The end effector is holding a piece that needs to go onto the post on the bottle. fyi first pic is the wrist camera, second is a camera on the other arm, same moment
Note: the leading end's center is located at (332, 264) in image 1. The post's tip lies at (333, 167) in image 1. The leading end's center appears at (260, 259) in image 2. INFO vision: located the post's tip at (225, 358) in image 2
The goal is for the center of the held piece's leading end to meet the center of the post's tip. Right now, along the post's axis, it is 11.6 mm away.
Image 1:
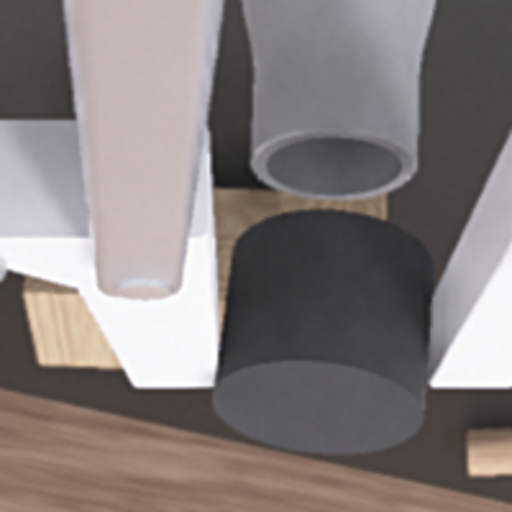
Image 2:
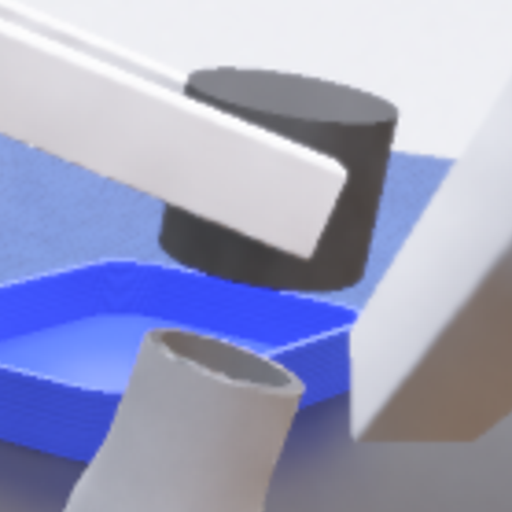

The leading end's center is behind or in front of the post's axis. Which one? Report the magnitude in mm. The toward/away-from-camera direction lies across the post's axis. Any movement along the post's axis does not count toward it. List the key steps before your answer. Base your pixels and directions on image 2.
Image 2: leading end at (260, 259), post at (225, 358)
Image 1: leading end at (332, 264), post at (333, 167)
Let g be the gap along the axis, d the offset away from image 2's camera, and s the offset to the right in image 2
s ≈ -0.1 mm
In image 2 it looks 11.3 mm out along the axis: 0.98 g + 0.21 d = 11.3
In image 1 it looks 0.1 mm across the axis (right is positive): 0.98 d - 0.19 s = 0.1
Solving: g = 11.5 mm, d = 0.1 mm
Final answer: 0.1 mm behind
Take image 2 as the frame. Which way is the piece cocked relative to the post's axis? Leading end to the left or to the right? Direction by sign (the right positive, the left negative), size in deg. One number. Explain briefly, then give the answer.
Leading end at (260, 259)
10 mm back along its center line: (278, 169)
If it were straight, that would be at (292, 171)
The difference has a component of 14.6 px to the left
At about 9.35 px/mm, that's 14.6 / 9.35 = 1.6 mm
Its tail end leans asin(1.6 / 10) = 9° that way, so its leading end points to the right
Final answer: 9
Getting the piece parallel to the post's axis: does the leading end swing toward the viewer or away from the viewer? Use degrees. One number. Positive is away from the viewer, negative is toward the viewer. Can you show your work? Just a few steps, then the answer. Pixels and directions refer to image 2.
If it were straight, the piece would be seen about 80° from end-on
It's seen about 75° from end-on
Its tail end leans 80 - 75 = 5° toward the viewer, so its leading end points away from the viewer
Final answer: -5
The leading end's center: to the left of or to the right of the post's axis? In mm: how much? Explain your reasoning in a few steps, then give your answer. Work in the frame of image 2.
Leading end at (260, 259), post at (225, 358)
Gap along the axis ≈ 11.6 mm
Pushed straight on, it lands at (224, 357)
Its miss has a component of 1.0 px to the left
Scale that way ≈ 9.04 px/mm
Offset = 1.0 / 9.04 = 0.1 mm
Final answer: 0.1 mm left
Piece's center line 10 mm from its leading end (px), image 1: (324, 343)
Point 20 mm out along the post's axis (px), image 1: (329, 337)
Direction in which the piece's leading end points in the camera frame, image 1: [0.11, -0.93, 0.36]
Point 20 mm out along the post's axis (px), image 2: (288, 185)
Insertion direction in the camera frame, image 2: [-0.30, 0.88, 0.36]
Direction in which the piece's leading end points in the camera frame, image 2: [-0.13, 0.89, 0.44]
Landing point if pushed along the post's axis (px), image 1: (335, 167)
